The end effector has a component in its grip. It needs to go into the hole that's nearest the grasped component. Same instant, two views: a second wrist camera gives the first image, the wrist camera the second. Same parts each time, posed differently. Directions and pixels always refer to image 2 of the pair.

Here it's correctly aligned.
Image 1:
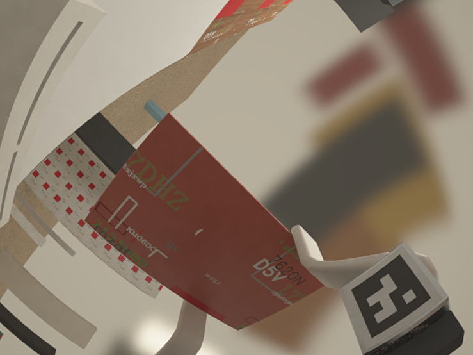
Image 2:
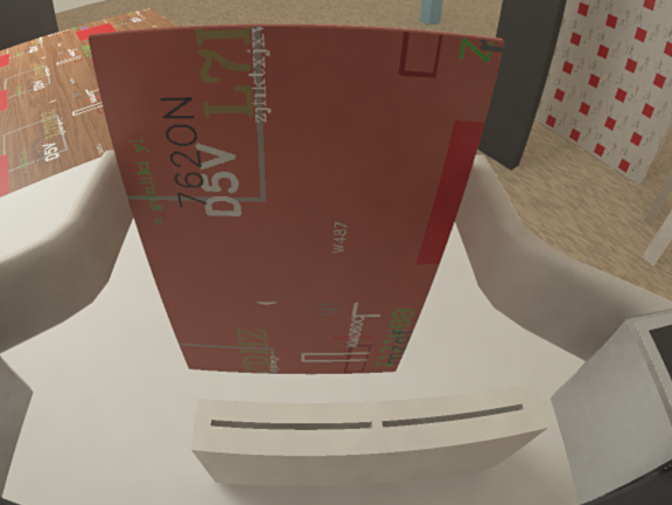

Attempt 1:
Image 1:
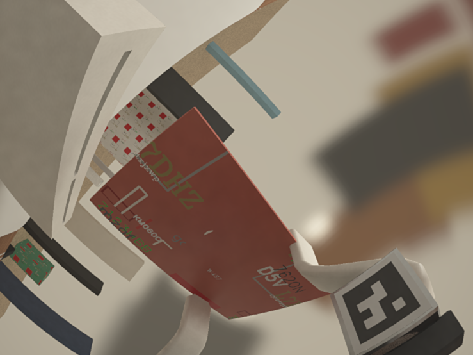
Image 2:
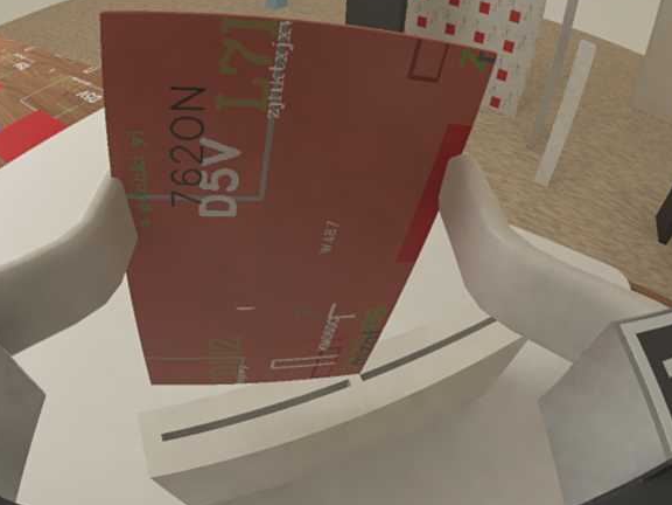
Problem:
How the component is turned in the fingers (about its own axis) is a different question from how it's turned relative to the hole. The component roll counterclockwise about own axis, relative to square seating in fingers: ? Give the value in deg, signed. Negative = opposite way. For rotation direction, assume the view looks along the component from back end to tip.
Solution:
10

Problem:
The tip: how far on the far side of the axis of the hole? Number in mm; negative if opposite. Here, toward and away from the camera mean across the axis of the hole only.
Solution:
3.1

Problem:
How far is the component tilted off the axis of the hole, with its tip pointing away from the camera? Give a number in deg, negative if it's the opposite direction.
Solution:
-2

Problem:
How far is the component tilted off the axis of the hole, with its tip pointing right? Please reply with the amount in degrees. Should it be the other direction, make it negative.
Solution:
-8

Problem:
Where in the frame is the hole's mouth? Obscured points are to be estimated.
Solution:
(258, 413)

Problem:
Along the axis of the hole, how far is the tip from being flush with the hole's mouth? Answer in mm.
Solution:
14.3 mm

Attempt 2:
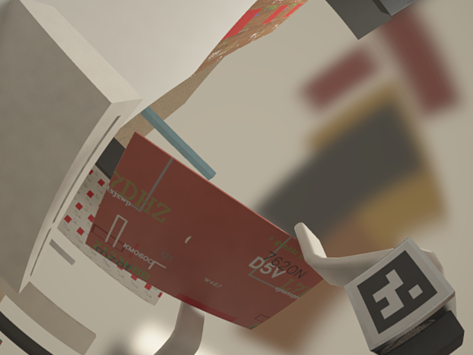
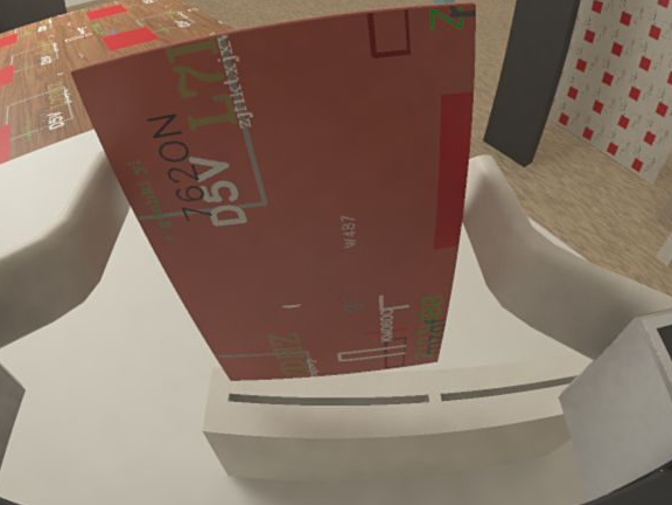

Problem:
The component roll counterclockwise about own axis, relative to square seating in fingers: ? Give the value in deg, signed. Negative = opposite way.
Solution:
0

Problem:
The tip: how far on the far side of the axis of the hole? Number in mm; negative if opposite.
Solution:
3.3

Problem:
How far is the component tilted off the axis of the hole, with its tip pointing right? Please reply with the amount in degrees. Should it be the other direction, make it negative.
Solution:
10

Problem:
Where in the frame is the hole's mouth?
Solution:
(330, 401)

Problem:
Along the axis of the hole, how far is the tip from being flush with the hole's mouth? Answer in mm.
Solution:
10.6 mm

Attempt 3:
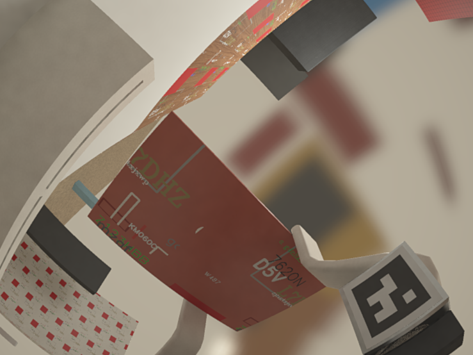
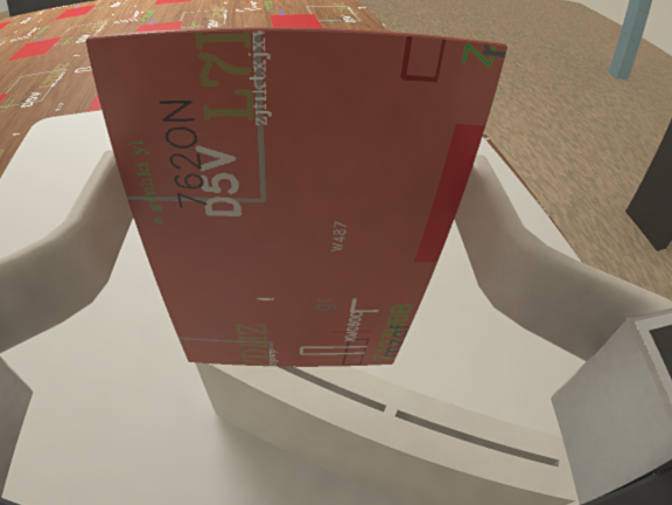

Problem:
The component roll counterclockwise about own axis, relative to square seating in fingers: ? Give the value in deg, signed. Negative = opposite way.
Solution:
0

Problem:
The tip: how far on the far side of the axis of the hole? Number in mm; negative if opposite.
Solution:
-6.8

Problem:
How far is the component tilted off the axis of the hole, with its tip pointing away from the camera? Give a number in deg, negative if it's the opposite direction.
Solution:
2

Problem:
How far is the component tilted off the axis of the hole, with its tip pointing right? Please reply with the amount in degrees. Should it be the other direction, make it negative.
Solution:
0

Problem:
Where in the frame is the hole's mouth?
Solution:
(301, 373)

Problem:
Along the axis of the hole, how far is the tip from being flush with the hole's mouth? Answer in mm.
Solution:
19.0 mm

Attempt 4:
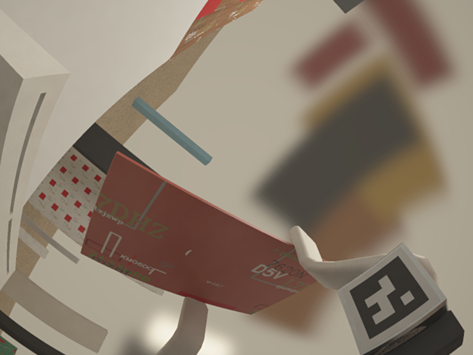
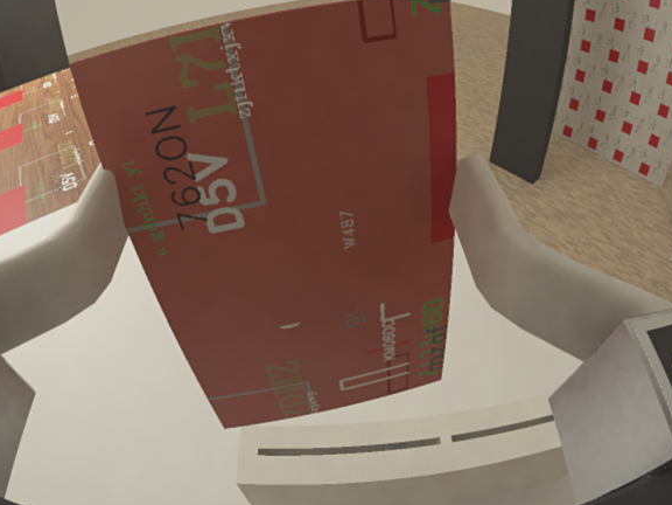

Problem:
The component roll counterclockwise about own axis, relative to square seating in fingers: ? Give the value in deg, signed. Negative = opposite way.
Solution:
8

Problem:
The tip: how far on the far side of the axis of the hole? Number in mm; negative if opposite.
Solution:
-0.9

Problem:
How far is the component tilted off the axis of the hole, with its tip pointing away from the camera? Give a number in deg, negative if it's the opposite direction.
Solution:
-6

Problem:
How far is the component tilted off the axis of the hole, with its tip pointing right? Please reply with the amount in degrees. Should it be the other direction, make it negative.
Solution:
7

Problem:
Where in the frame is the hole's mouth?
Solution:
(350, 449)

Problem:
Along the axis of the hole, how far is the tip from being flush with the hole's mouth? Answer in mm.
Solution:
31.5 mm
